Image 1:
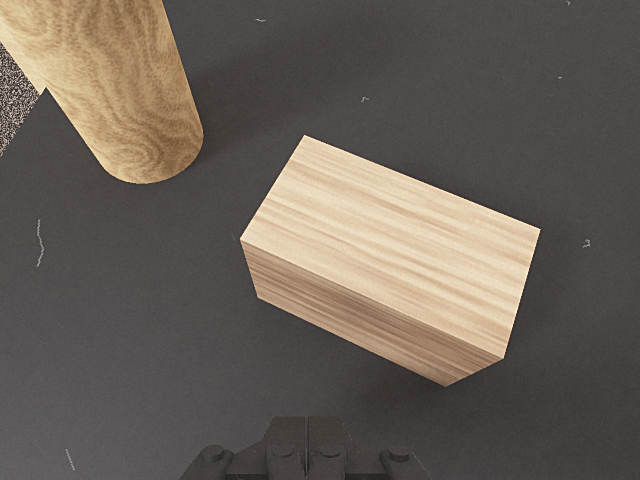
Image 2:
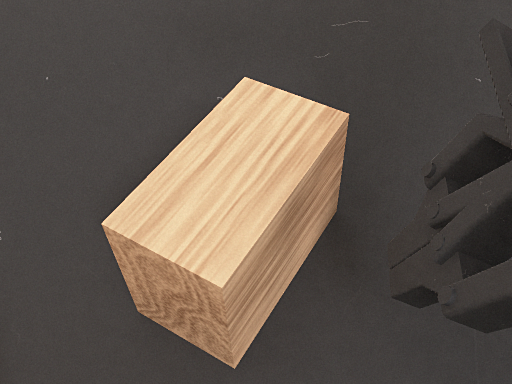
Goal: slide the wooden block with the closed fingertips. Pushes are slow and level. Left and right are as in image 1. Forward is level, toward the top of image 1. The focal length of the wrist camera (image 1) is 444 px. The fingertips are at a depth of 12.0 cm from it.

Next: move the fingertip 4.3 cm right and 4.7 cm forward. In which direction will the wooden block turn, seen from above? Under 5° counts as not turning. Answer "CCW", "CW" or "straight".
CCW
